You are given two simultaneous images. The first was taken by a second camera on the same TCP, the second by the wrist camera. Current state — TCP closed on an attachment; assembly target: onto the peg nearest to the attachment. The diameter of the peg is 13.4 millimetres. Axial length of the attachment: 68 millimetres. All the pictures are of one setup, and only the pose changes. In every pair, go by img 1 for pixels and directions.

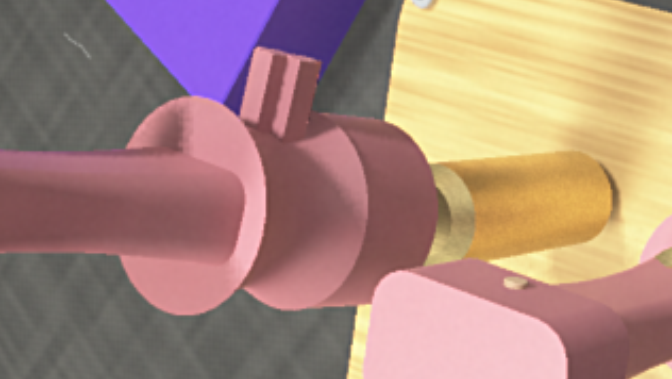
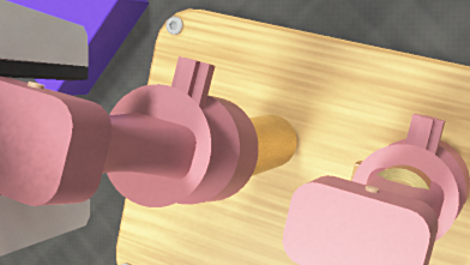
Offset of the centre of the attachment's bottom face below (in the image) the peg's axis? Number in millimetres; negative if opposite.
-1.7

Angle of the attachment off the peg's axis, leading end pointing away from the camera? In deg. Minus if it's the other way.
1

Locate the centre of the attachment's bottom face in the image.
(367, 211)

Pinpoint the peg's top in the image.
(421, 218)

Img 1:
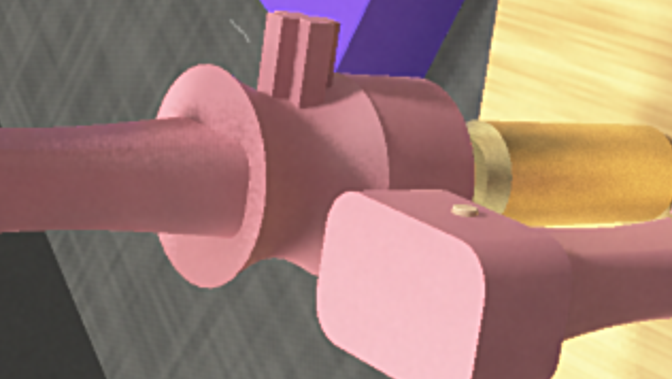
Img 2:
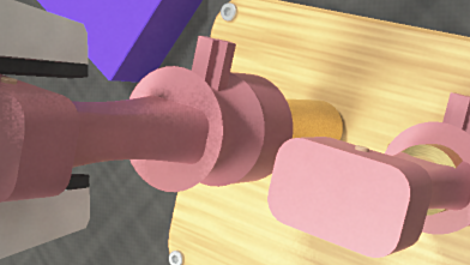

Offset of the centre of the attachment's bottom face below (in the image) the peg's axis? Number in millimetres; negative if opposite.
-0.3

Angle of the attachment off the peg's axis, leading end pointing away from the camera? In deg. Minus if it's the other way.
0

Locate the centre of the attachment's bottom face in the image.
(415, 173)

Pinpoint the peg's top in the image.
(462, 175)

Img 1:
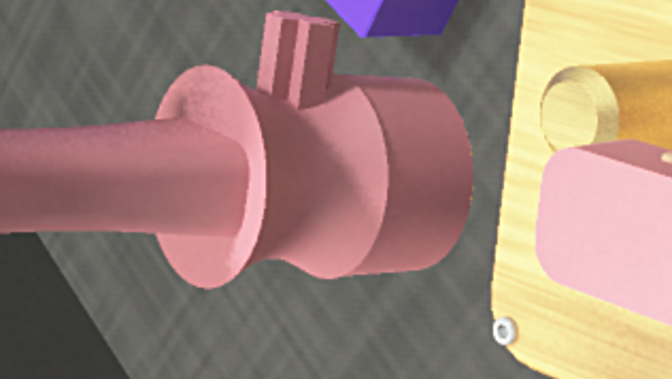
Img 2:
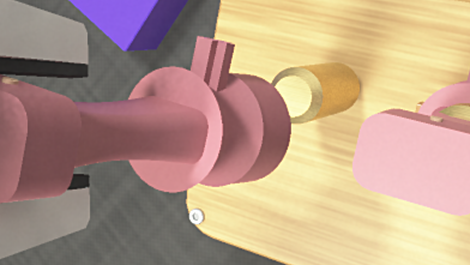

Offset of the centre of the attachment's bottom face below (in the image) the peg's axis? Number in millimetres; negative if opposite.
4.3

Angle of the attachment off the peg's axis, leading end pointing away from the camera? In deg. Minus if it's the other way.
-6

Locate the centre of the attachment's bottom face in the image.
(413, 174)

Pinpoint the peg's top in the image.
(568, 117)
